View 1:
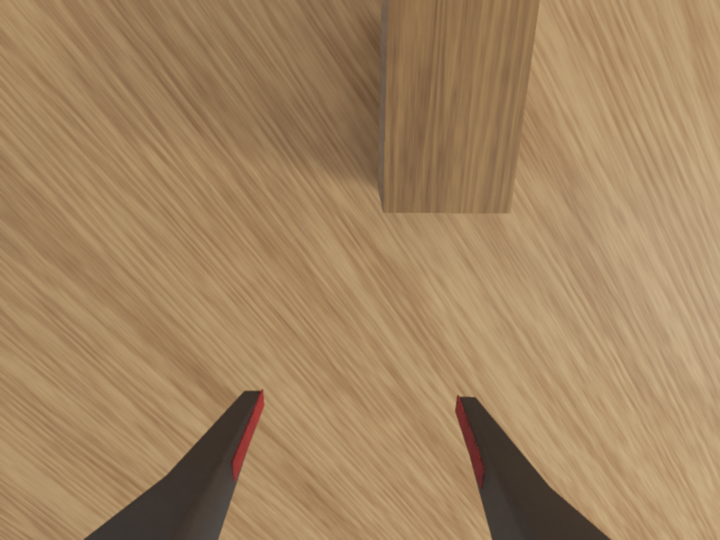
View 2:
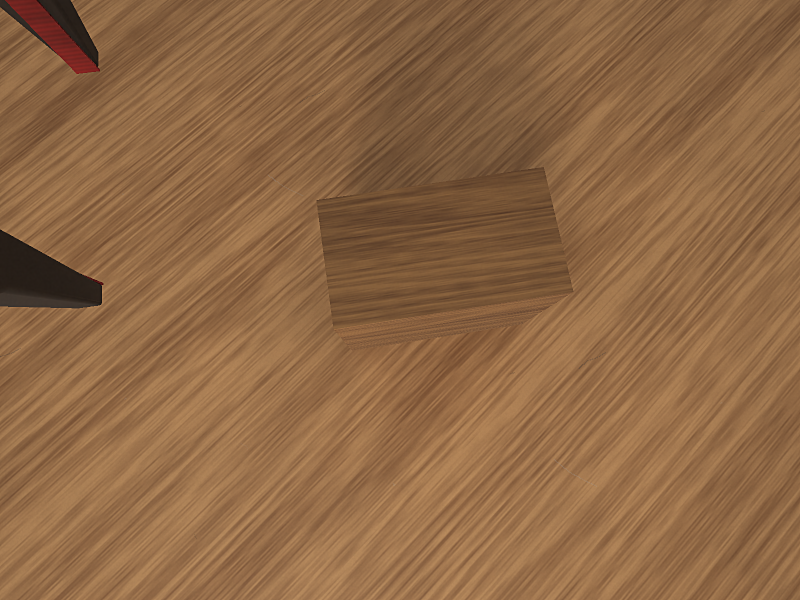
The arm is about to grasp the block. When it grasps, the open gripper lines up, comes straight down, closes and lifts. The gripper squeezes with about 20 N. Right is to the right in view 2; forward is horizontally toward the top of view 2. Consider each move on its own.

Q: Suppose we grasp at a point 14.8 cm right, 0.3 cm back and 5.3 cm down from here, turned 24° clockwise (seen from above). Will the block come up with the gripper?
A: No

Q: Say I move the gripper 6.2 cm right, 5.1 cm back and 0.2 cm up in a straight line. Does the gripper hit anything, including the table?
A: No

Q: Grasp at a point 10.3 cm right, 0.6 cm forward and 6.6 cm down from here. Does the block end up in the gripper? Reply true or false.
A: false

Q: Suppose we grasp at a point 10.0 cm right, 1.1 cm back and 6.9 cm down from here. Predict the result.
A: It's held firmly, and lifts cleanly.

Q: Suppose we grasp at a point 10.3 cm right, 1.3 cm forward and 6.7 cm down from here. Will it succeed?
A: No

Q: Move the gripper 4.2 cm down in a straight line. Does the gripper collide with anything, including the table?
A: No
